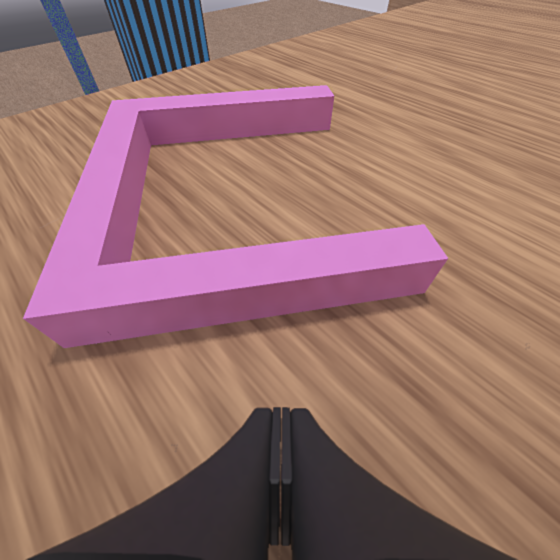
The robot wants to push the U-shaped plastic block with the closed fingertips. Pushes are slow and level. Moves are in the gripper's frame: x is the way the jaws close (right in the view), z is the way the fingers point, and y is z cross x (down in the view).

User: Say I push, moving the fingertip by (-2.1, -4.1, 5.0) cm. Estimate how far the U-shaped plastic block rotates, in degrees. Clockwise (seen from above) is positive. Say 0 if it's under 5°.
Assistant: 0
